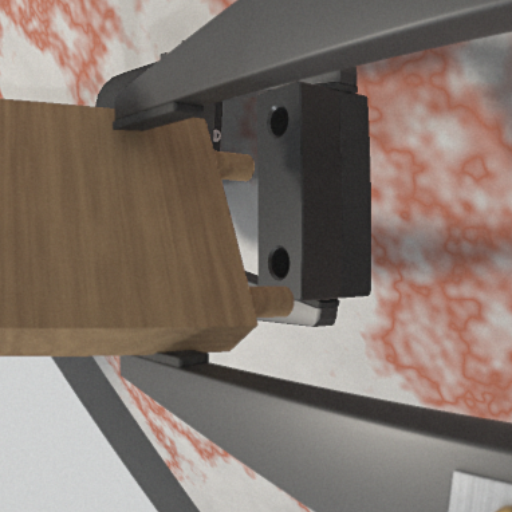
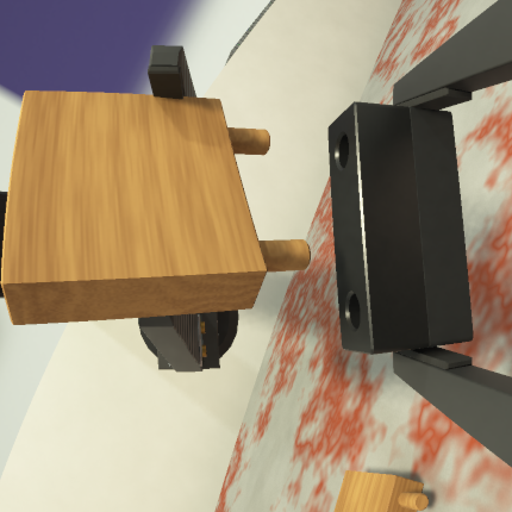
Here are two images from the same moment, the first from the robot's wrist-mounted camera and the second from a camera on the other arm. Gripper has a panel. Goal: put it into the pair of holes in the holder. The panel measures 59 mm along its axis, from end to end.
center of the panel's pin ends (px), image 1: (267, 230)
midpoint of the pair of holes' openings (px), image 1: (278, 191)
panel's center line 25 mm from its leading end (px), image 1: (160, 225)
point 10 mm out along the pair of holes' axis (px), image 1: (245, 189)
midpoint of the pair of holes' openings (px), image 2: (346, 229)
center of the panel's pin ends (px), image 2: (284, 193)
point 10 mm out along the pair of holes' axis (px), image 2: (301, 230)
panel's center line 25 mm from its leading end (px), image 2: (174, 193)
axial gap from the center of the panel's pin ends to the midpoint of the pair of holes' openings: 10.8 mm
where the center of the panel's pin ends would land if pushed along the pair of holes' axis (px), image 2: (329, 193)
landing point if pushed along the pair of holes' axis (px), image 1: (304, 231)
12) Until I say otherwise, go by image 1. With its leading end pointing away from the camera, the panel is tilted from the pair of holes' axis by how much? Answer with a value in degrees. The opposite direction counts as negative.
-7.6
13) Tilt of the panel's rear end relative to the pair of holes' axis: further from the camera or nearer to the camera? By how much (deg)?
7.6 deg further
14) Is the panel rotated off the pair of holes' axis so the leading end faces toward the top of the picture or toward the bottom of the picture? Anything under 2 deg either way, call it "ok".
ok
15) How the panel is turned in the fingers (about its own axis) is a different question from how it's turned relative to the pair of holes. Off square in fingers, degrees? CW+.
-32.0°
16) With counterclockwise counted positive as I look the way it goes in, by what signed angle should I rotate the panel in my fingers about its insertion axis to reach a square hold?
-32.0°
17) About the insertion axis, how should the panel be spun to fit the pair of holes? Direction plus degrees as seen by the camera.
CW 31.5°
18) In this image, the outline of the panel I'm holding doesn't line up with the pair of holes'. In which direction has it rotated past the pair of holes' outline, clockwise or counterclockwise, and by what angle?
Counterclockwise, 31.5°.
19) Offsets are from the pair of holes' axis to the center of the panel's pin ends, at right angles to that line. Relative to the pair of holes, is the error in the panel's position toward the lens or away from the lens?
Toward the lens
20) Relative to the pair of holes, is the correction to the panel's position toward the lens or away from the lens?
Away from the lens
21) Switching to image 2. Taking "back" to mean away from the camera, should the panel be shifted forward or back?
forward
